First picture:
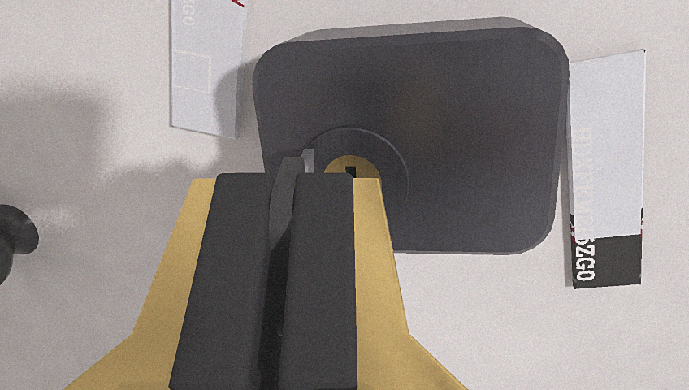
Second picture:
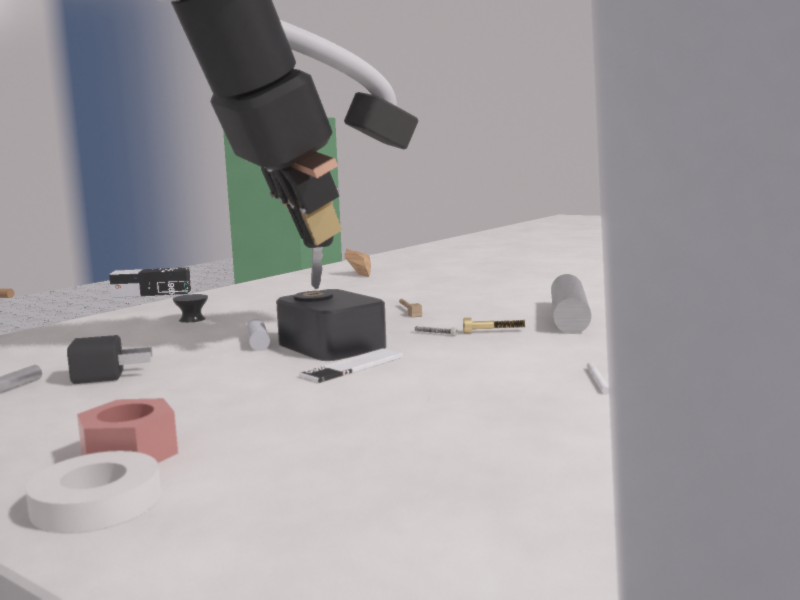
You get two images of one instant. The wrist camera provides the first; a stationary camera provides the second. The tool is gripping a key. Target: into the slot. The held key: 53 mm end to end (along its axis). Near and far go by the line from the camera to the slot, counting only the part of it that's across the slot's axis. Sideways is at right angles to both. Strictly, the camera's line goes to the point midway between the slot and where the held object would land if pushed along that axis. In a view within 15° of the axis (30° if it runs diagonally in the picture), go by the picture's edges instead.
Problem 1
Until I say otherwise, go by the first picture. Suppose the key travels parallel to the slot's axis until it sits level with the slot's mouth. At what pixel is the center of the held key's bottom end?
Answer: [311, 151]

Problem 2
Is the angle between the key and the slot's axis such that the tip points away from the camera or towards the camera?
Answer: away

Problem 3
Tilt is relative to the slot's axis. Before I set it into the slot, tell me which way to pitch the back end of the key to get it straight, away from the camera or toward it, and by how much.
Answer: Away from the camera by 5°

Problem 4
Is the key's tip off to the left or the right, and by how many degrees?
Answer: The left, 8°

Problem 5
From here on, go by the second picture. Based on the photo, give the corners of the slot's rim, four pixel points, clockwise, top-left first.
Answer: [306, 294], [317, 293], [319, 293], [308, 295]

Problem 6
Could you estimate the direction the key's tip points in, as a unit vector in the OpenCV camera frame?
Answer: [-0.08, 0.94, 0.32]

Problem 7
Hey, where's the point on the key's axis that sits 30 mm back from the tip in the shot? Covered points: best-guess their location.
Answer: [318, 247]

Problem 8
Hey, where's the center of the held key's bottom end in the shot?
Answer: [316, 288]

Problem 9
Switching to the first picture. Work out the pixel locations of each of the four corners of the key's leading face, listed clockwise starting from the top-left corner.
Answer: [305, 148], [313, 148], [313, 158], [306, 158]

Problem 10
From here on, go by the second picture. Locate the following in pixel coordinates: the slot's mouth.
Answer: [313, 294]

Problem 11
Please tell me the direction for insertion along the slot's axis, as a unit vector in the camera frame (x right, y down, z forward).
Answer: [0.03, 0.98, 0.19]

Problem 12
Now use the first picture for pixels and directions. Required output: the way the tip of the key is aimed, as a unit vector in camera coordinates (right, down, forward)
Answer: [0.00, -0.39, 0.92]

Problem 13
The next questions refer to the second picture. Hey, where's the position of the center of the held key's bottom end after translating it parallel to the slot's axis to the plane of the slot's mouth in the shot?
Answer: [316, 290]

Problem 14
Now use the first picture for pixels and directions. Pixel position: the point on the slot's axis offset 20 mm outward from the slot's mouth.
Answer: [335, 222]

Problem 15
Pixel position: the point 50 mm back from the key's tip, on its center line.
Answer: [285, 271]

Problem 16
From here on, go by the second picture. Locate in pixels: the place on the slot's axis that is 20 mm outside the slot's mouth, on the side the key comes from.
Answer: [311, 265]

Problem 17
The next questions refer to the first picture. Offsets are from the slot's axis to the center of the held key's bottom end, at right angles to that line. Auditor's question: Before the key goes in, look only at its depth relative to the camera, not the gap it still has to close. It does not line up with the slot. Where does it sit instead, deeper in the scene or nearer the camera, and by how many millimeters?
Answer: Nearer the camera, 2 mm

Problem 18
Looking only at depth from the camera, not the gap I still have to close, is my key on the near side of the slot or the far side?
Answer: It's on the near side.

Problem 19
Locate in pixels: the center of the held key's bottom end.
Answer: [309, 153]

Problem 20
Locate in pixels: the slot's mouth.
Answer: [351, 183]

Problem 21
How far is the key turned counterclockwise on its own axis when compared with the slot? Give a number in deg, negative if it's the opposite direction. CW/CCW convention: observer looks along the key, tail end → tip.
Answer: -4
